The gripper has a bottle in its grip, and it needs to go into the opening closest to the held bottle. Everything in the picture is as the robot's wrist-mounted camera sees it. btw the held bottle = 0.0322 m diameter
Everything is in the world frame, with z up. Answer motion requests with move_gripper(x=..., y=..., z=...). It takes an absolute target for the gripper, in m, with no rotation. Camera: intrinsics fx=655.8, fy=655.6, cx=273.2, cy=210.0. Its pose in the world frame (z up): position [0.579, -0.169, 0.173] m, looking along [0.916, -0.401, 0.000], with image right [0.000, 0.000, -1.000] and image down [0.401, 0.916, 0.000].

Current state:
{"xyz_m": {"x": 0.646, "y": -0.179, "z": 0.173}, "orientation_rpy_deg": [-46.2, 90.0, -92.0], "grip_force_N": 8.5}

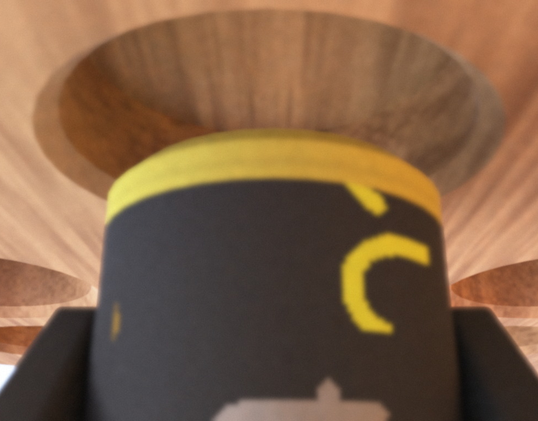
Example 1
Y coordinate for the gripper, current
-0.179 m
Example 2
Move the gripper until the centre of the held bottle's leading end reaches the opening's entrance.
move_gripper(x=0.645, y=-0.183, z=0.173)
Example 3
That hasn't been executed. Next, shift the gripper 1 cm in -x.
move_gripper(x=0.636, y=-0.179, z=0.173)
